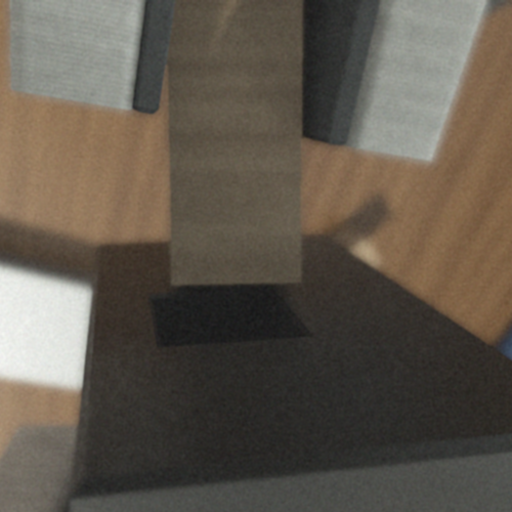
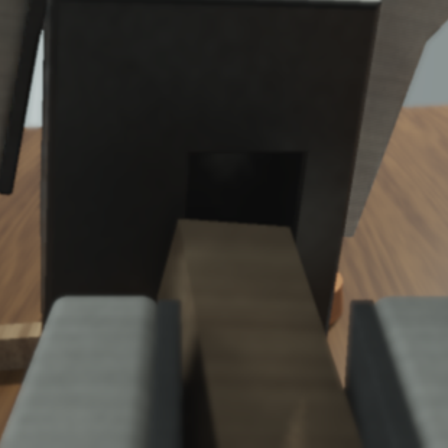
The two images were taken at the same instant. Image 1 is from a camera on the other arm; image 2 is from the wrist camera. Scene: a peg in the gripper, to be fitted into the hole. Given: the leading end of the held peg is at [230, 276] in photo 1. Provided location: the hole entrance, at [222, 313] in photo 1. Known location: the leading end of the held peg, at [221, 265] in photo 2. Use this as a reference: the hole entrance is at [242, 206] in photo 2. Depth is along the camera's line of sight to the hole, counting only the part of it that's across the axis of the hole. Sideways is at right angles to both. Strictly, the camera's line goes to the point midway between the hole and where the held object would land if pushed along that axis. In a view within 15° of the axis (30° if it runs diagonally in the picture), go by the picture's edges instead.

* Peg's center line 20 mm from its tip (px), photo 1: [228, 31]
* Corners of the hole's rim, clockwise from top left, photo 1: [151, 294], [270, 287], [307, 334], [161, 345]
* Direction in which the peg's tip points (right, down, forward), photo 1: [0.01, 0.99, 0.11]
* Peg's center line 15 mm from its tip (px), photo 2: [254, 414]
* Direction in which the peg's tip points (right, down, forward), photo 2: [-0.13, -0.52, 0.84]
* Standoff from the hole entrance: 1.2 mm
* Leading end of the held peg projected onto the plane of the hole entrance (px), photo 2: [218, 257]
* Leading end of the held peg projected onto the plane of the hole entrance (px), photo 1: [230, 289]
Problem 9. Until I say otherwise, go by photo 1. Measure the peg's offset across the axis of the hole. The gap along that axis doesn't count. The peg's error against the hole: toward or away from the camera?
Away
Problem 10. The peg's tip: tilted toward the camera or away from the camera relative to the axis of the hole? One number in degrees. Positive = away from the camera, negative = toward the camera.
-12
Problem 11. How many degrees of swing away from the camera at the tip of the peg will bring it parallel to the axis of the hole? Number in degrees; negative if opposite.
+12
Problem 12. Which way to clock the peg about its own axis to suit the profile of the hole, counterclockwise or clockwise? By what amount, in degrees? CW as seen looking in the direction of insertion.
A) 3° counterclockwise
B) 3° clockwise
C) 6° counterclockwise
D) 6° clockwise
C
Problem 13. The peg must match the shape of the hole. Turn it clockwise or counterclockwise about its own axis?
Counterclockwise
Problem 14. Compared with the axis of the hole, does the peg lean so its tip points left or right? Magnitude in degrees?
Right, 1°
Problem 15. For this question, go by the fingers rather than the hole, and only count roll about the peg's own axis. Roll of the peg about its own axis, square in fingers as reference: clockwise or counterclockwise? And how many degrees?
Clockwise, 13°
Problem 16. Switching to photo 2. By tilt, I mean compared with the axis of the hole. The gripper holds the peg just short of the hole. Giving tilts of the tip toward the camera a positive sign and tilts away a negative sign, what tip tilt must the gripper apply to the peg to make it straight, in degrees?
-10°
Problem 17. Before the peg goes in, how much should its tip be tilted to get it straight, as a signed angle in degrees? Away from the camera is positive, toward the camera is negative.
+10°
